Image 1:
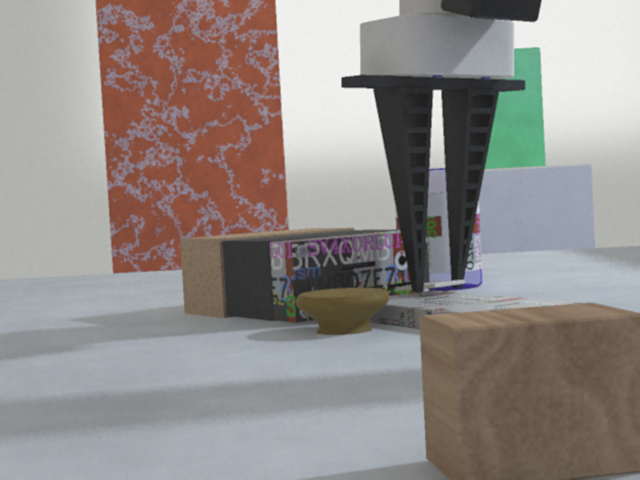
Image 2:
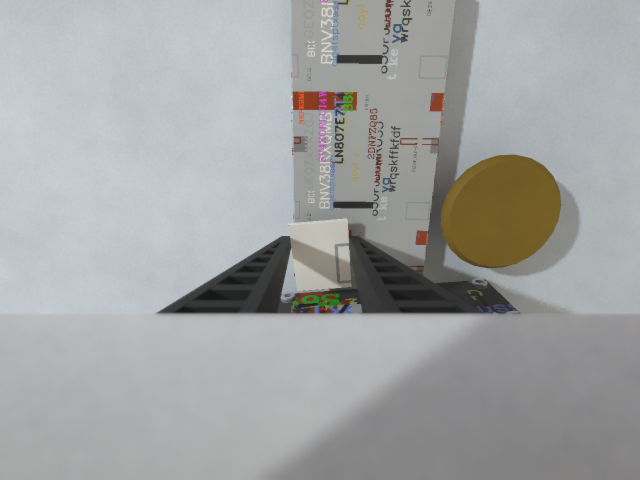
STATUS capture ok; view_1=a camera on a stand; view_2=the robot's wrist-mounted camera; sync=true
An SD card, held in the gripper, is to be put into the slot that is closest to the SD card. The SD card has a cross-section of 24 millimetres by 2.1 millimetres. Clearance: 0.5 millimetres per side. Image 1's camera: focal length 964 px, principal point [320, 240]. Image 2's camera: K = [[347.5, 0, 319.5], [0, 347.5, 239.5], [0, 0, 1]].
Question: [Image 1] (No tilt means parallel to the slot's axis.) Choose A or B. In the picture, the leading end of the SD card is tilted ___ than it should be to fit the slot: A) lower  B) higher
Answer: A
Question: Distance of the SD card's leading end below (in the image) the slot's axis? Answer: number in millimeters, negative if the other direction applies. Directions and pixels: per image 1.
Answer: 1
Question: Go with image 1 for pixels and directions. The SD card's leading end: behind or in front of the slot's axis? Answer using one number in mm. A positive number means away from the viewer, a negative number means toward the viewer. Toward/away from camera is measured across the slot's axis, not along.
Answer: -1
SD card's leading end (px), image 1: [410, 287]
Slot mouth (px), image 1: [403, 285]
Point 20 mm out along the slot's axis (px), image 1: [427, 286]
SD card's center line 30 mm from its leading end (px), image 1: [447, 283]
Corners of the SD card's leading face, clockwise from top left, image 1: [394, 287], [425, 283], [425, 286], [395, 290]
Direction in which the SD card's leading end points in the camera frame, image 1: [-0.61, 0.10, 0.79]
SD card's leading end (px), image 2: [324, 288]
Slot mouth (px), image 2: [322, 304]
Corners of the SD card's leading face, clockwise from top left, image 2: [297, 288], [350, 284], [351, 287], [297, 291]
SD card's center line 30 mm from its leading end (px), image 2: [318, 226]
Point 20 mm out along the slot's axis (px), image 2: [318, 263]
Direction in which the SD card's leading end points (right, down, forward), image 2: [0.09, 0.90, 0.42]
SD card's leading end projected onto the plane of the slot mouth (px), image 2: [325, 303]
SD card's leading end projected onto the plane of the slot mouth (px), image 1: [401, 286]
